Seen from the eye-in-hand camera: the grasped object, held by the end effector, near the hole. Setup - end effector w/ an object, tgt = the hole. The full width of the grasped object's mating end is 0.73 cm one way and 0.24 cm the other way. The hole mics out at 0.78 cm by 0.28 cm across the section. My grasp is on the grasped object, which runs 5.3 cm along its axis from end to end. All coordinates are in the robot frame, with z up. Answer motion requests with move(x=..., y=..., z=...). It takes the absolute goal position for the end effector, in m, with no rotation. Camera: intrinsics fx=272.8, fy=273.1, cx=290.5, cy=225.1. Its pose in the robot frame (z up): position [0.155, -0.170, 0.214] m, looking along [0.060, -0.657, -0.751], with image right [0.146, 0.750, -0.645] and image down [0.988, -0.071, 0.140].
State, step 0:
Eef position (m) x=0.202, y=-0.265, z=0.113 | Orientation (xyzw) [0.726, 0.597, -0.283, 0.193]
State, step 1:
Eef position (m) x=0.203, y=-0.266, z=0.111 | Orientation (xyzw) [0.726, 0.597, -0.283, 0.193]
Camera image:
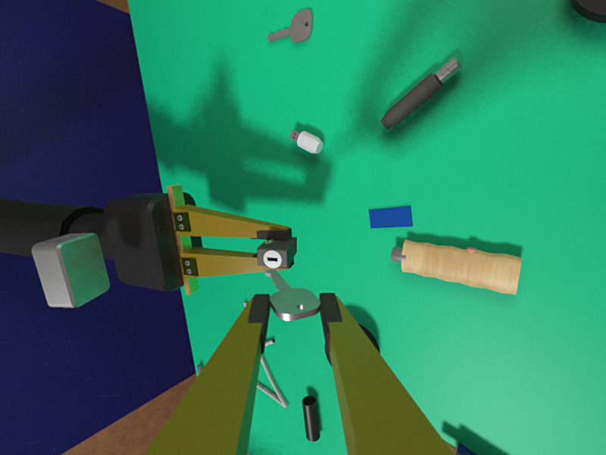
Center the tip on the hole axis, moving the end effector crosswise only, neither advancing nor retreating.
move(x=0.202, y=-0.269, z=0.113)

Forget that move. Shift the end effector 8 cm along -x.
move(x=0.123, y=-0.266, z=0.111)
